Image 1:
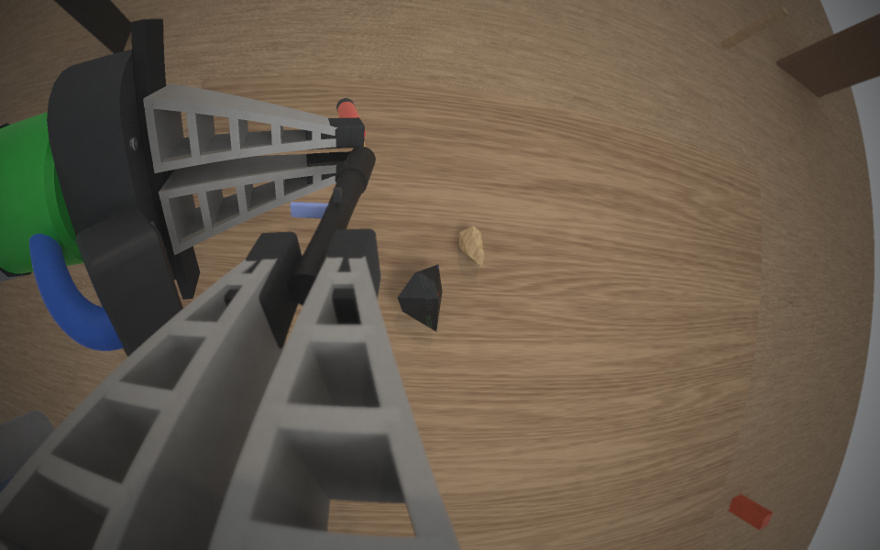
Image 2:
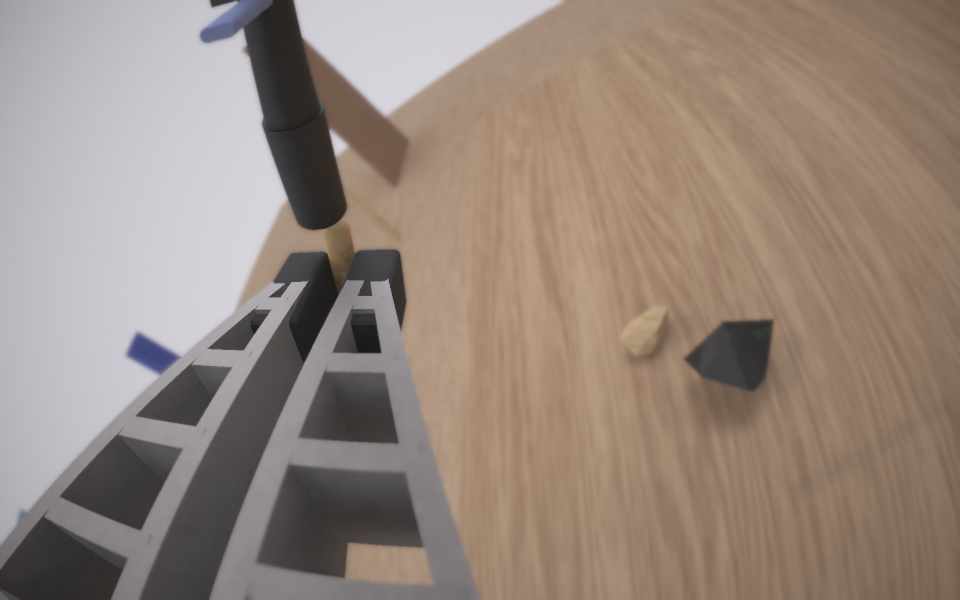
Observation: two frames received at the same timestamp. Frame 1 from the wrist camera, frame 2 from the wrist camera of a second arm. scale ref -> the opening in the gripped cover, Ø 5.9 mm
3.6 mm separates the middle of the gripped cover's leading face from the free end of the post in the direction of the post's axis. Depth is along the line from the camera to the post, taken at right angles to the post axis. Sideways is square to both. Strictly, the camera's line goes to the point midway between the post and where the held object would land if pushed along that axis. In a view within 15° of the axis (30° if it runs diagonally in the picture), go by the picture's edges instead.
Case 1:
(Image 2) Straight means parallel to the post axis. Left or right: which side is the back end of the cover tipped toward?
Left
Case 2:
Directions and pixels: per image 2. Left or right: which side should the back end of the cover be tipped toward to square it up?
Right
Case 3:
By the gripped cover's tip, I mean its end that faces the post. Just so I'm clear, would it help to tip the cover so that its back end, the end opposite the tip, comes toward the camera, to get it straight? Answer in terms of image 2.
No
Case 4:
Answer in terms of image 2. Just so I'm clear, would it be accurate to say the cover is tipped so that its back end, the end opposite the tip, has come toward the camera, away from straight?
Yes
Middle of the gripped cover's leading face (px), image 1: (362, 158)
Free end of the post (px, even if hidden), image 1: (363, 160)
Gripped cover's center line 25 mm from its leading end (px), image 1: (349, 186)
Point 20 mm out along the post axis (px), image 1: (370, 179)
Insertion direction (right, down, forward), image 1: [-0.29, -0.59, 0.75]
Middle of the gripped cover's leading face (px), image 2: (321, 211)
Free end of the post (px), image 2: (335, 224)
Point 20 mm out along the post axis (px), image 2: (317, 127)
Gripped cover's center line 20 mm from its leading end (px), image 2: (295, 123)
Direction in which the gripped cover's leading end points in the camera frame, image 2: [-0.04, 0.56, 0.83]
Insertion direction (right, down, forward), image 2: [0.00, 0.76, 0.65]
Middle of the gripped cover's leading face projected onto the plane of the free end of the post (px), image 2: (325, 227)
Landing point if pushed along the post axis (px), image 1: (361, 155)
